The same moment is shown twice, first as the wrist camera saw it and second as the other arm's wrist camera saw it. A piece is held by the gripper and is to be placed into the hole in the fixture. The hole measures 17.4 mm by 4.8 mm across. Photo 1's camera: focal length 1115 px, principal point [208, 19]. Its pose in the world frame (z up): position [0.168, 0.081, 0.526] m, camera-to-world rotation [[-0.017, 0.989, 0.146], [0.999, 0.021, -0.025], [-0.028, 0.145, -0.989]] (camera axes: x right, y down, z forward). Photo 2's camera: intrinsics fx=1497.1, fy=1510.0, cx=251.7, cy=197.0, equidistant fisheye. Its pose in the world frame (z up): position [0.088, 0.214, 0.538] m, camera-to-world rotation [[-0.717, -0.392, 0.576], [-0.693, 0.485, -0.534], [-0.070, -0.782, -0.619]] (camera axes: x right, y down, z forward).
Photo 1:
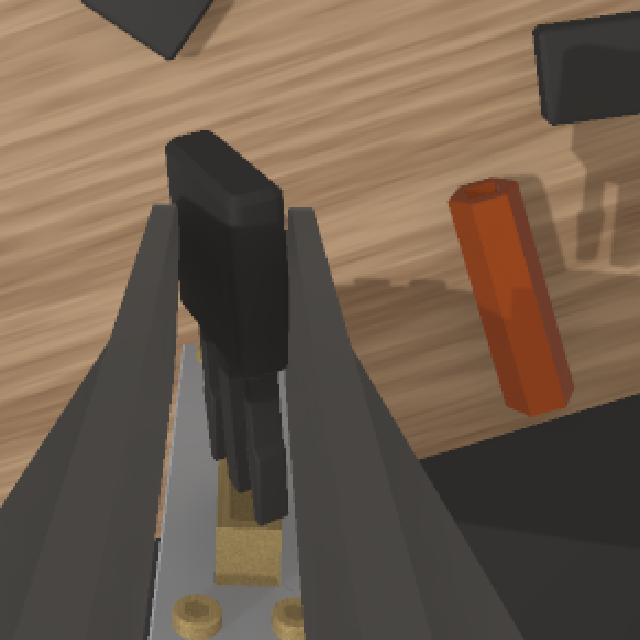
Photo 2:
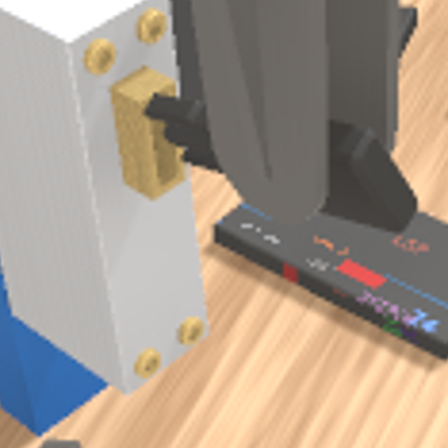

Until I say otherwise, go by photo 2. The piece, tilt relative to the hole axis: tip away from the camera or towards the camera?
away
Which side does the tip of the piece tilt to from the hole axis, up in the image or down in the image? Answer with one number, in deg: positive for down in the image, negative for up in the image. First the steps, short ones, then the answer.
Tip at [170, 128]
30 mm back along its center line: [309, 163]
If it were straight, that would be at [301, 198]
The difference has a component of 34.8 px up in the image
At about 6.43 px/mm, that's 34.8 / 6.43 = 5.4 mm
Its tail end leans asin(5.4 / 30) = 10° that way, so its tip points down in the image
So: 10
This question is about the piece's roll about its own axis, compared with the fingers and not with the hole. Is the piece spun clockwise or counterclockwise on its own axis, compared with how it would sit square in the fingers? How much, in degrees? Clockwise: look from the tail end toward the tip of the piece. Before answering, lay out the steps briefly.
Across its tip, its midline runs from [163, 138] to [176, 118]
Square in the fingers, that would run from [161, 134] to [178, 122]
So it's rolled about 25° counterclockwise
So: 25° counterclockwise
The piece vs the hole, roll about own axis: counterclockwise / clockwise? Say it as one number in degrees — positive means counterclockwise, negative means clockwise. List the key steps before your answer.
Across its tip, its midline runs from [163, 138] to [176, 118]
Matched to the hole, that would run from [162, 134] to [178, 122]
So it's rolled about 25° counterclockwise
So: 25
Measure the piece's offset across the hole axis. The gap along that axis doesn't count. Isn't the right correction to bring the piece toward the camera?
No
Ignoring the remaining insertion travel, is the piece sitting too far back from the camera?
No.
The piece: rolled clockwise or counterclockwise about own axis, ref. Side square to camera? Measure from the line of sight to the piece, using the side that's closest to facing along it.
clockwise
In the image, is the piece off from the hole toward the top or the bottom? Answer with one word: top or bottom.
top
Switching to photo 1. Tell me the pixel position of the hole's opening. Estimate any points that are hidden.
[248, 481]
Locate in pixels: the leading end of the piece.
[248, 483]
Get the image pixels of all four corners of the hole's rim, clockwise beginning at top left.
[230, 447], [264, 448], [267, 521], [229, 519]
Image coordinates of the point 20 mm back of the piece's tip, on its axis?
[236, 349]
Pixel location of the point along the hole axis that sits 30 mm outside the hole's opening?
[253, 264]
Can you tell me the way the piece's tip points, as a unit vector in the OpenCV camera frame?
[0.08, 0.95, 0.30]
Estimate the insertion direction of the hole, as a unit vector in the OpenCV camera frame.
[-0.02, 0.99, 0.15]
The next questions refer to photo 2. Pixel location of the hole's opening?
[164, 142]
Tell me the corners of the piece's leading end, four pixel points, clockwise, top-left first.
[154, 92], [196, 143], [184, 163], [142, 112]
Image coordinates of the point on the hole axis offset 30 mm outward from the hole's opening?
[292, 212]
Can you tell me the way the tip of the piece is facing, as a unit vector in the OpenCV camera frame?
[-0.76, -0.21, 0.62]
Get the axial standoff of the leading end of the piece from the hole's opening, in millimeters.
2.0
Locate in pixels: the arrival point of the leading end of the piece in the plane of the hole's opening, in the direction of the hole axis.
[161, 124]
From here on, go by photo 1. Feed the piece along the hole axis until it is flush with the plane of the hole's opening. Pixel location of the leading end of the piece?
[248, 498]
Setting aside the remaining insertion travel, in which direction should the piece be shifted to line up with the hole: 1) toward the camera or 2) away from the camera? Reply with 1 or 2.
2
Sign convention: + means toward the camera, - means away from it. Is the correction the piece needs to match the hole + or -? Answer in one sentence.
The correction is -.
